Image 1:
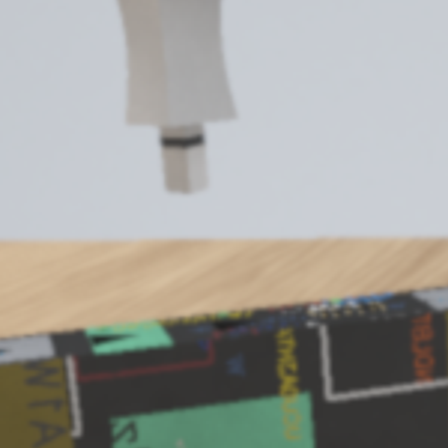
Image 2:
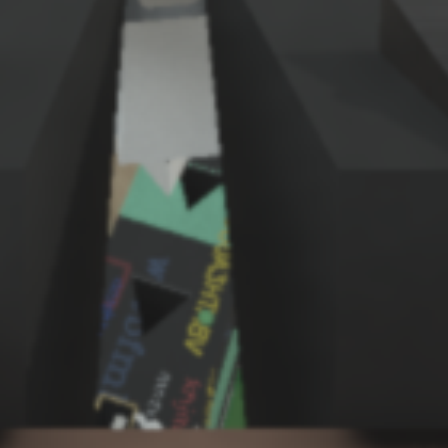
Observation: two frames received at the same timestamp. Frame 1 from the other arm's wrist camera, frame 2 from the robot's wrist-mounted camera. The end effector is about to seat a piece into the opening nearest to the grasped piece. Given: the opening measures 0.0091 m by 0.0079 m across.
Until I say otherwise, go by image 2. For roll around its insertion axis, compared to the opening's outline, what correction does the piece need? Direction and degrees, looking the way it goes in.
Clockwise 25.3°

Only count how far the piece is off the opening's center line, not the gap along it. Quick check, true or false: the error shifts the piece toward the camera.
False

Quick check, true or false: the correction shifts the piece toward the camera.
True

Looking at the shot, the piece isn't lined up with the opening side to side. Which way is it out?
Right
